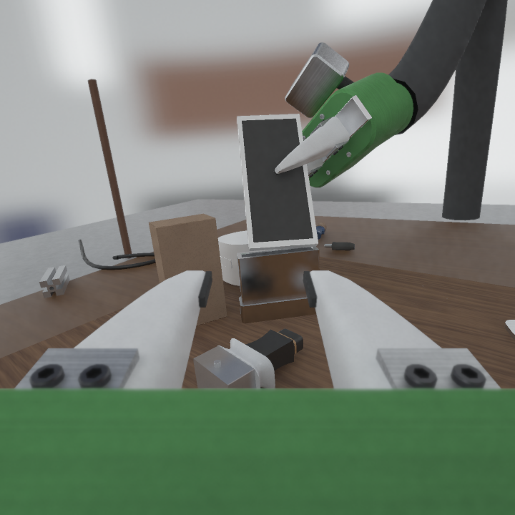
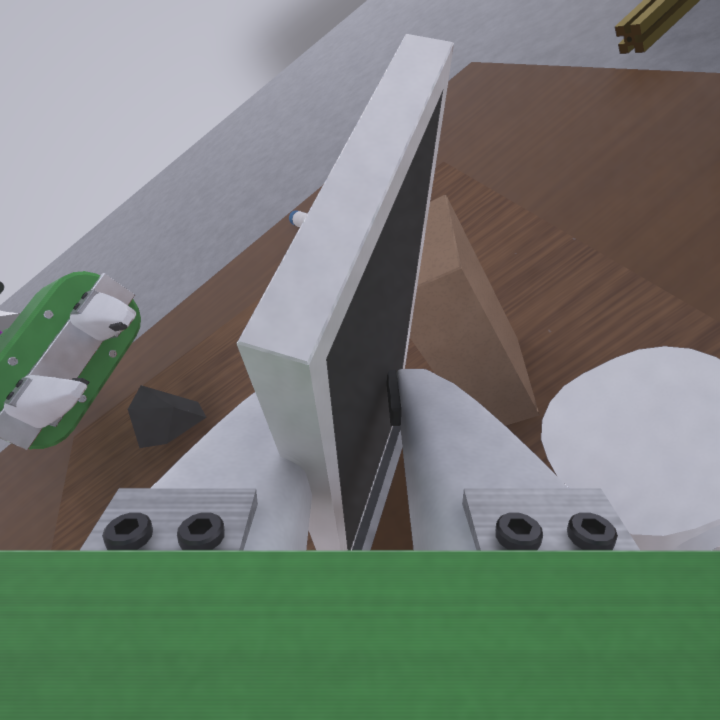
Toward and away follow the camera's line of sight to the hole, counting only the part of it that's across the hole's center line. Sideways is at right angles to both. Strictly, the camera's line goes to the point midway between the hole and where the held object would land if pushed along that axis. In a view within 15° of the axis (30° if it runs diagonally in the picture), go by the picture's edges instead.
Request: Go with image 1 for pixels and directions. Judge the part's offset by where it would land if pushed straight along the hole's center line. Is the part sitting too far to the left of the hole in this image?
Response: No
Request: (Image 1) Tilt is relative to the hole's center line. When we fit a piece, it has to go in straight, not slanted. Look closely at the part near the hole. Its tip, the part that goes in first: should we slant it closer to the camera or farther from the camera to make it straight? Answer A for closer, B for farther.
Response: B
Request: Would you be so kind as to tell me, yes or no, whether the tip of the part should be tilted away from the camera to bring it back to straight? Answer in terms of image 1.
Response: Yes
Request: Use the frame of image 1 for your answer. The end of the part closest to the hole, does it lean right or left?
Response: It leans right.
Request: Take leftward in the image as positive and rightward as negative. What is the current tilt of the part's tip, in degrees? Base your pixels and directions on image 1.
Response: -3°
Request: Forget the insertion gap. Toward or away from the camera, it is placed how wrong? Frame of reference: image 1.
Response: Too far away from the camera
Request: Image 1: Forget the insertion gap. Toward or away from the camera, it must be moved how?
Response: Toward the camera
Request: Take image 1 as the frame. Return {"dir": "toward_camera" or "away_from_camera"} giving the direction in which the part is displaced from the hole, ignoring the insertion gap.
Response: {"dir": "away_from_camera"}
